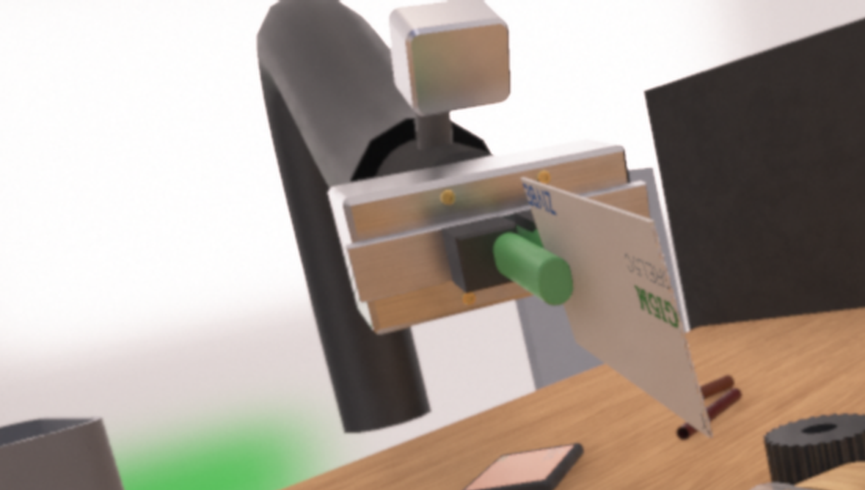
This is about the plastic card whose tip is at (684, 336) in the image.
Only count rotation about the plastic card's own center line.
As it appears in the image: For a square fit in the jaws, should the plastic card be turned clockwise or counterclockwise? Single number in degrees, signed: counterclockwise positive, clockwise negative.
-9
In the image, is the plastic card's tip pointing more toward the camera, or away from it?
Toward
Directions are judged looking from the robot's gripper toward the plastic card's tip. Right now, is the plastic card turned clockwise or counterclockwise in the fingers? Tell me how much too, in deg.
Clockwise, 9°
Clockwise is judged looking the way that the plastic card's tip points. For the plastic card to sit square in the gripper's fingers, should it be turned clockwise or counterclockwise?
Counterclockwise
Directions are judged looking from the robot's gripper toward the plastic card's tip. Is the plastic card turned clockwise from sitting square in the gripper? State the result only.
Yes
